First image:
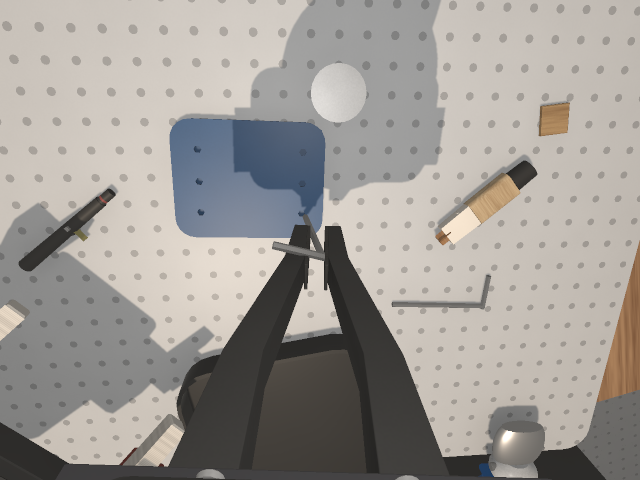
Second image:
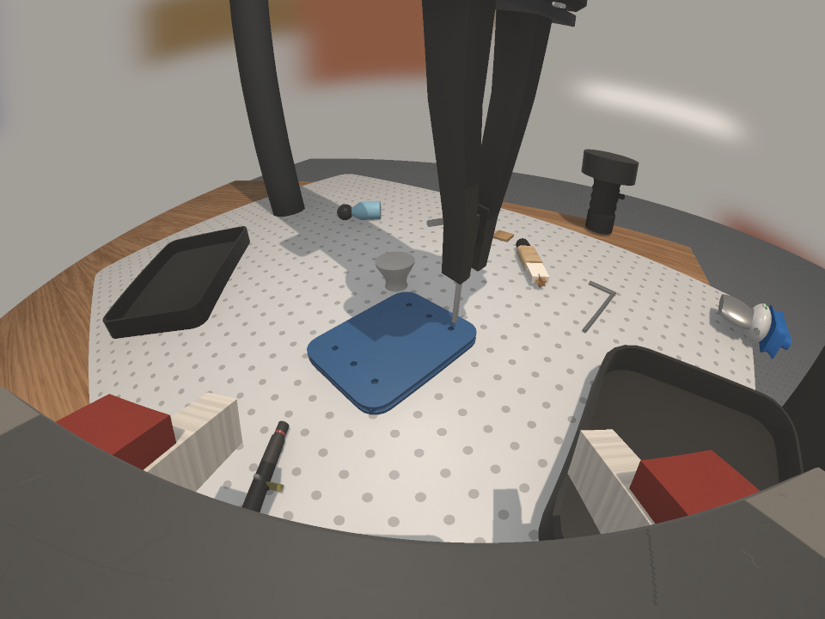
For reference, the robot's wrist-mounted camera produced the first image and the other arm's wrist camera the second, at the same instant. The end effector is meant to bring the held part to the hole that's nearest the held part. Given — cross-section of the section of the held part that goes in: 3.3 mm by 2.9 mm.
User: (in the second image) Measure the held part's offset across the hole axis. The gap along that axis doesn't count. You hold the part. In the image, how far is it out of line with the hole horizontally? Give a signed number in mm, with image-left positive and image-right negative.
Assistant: -1.7 mm

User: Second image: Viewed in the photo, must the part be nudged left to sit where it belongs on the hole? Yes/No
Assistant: Yes

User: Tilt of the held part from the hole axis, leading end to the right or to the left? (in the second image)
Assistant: left

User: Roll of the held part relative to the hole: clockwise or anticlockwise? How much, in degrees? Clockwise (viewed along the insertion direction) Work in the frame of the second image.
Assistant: Can't tell exactly from this view: probably between 21° clockwise and 18° anticlockwise. I'd look again from closer, or from another side.

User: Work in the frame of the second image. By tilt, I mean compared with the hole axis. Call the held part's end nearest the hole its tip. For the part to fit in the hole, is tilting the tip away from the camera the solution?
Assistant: Yes

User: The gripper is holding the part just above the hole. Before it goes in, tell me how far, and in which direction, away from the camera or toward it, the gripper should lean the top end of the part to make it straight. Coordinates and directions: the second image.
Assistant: 2 degrees, toward the camera

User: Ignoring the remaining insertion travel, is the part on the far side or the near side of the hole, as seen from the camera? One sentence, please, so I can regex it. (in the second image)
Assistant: It is on the far side.

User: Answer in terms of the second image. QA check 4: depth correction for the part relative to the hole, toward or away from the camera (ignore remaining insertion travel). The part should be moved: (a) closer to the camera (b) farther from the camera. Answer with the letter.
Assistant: a

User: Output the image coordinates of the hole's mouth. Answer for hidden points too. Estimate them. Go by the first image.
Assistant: (301, 213)

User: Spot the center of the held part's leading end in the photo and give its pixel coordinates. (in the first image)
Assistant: (305, 216)

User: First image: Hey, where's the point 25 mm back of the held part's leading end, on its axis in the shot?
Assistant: (311, 231)

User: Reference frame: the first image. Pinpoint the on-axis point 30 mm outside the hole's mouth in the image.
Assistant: (304, 229)

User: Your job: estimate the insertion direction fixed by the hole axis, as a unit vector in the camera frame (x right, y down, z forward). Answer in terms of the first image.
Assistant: [-0.08, -0.31, 0.95]

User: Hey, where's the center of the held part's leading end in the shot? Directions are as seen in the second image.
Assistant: (454, 321)

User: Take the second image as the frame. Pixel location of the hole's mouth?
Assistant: (450, 328)

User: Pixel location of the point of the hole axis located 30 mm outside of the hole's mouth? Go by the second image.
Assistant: (452, 281)

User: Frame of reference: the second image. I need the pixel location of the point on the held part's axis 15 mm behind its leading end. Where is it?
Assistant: (457, 298)

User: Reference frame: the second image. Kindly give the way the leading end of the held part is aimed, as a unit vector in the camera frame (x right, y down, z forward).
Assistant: [-0.03, 0.83, 0.56]

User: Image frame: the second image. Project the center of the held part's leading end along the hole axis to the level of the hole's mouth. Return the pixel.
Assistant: (454, 327)

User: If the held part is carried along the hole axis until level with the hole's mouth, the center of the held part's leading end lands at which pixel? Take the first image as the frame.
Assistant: (304, 214)

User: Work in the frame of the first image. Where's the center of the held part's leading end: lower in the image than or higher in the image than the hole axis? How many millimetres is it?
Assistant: 0.8 mm lower
